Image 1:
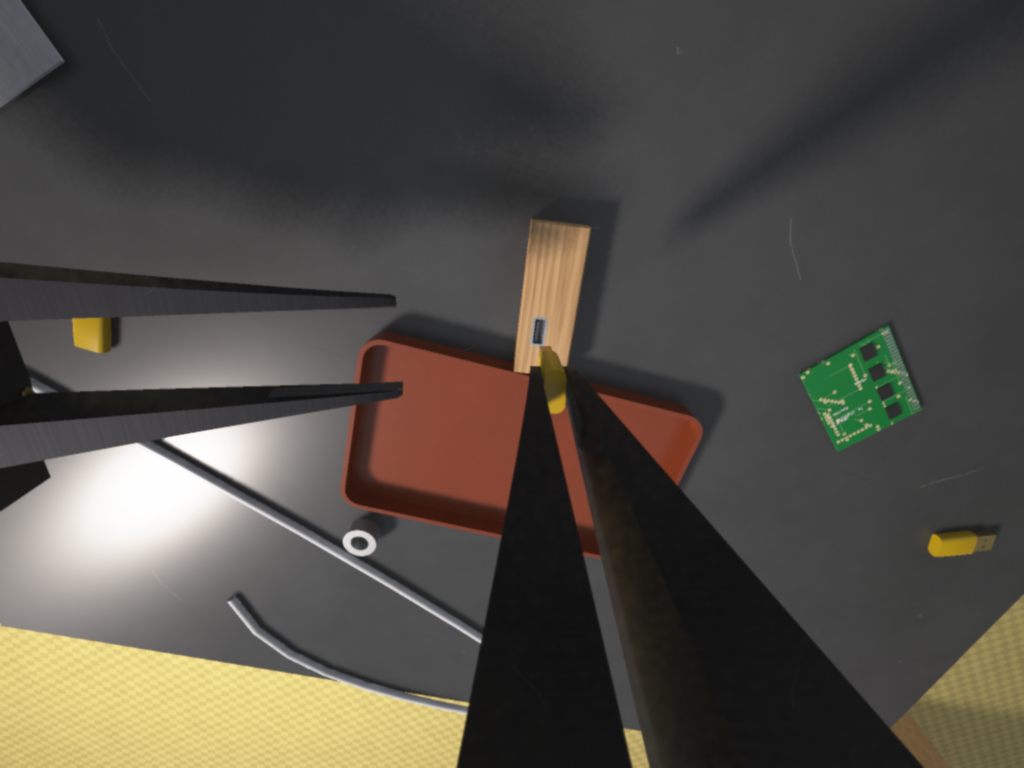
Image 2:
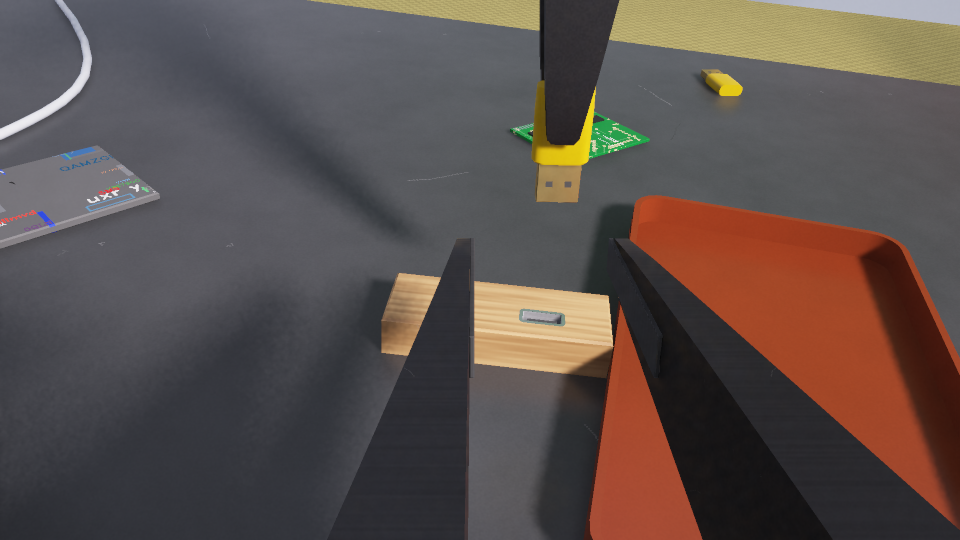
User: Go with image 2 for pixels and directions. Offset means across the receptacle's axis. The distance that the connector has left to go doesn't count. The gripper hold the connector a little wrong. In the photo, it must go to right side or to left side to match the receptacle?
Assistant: Right side

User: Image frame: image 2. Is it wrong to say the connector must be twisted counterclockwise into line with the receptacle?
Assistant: Yes

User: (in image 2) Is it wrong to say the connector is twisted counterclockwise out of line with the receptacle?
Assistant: No

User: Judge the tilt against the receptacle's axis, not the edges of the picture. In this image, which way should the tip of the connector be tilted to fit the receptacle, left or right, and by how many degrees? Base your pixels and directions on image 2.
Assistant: Left, 3 degrees

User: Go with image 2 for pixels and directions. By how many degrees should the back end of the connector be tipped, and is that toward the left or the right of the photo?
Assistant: 3°, toward the right.
